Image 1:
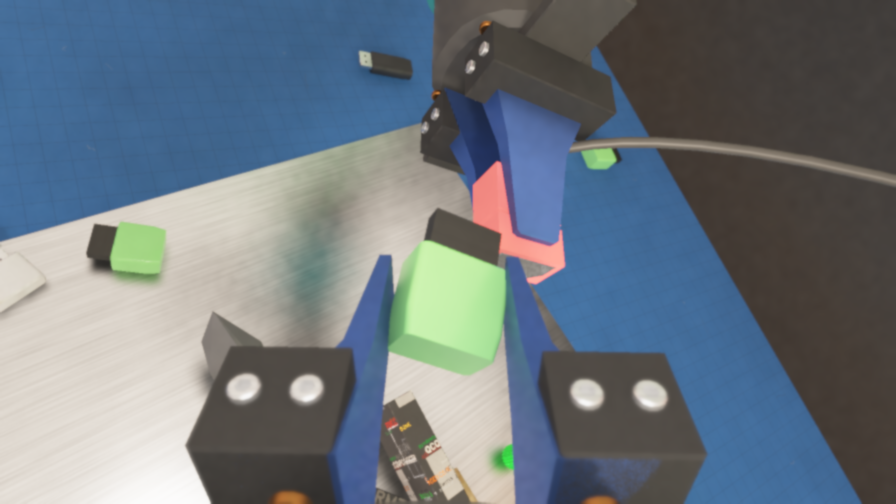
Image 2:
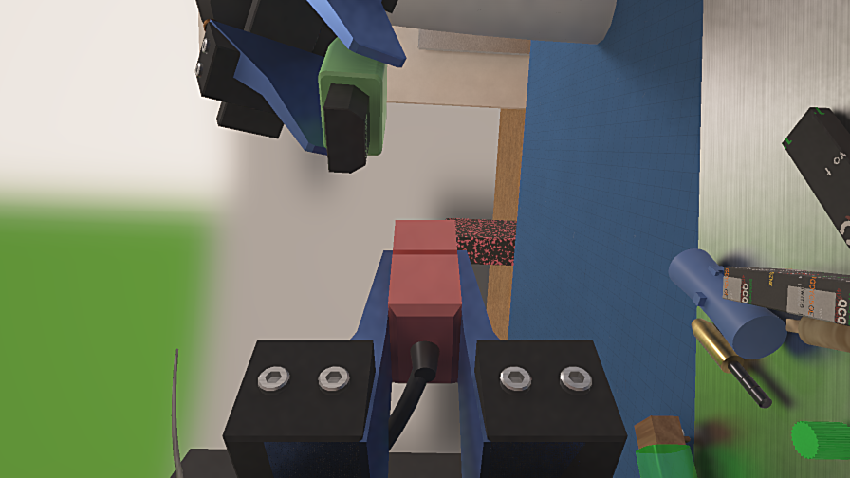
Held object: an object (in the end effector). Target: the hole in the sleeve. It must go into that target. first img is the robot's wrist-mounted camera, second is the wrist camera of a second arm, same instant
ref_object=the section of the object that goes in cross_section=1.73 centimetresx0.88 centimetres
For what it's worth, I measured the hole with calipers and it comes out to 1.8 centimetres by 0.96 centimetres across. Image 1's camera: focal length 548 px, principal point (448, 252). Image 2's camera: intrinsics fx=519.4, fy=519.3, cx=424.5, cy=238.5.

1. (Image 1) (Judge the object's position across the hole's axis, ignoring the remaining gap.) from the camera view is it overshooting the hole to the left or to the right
to the left
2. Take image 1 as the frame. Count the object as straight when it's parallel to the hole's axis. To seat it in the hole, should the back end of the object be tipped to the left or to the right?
right
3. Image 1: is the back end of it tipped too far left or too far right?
left
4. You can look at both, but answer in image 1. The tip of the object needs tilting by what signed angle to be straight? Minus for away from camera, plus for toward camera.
+4°
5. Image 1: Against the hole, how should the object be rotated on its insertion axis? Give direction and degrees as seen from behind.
Clockwise 4°
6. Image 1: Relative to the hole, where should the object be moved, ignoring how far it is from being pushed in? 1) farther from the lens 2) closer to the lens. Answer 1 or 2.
1
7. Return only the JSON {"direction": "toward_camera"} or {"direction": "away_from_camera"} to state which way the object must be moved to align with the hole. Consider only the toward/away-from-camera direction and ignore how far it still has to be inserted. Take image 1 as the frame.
{"direction": "away_from_camera"}
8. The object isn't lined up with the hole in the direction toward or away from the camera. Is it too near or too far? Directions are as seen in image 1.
Too near
